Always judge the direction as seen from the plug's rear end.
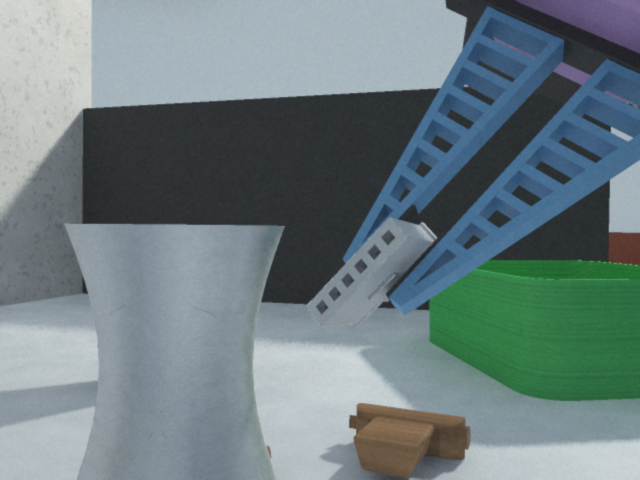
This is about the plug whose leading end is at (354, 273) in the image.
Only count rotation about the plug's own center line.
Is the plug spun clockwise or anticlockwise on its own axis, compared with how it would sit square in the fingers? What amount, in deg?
Anticlockwise, 12 deg
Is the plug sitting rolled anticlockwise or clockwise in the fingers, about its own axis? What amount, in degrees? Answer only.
Anticlockwise, 12 deg
